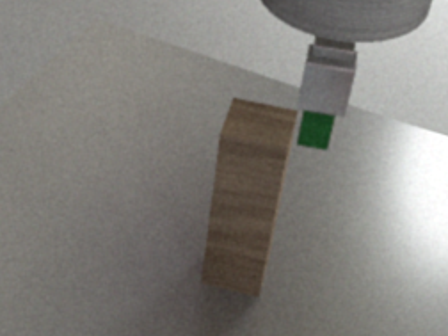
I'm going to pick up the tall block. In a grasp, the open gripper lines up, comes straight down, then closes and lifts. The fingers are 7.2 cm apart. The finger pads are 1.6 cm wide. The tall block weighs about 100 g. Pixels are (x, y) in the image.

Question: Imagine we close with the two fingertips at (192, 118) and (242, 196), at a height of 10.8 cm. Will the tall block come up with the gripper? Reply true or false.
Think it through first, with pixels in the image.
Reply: Way in: clear.
The fingers overlap it by 2.0 cm from their tips.
They meet a corner or a slope.
That's too steep for friction to hold.
Answer: false
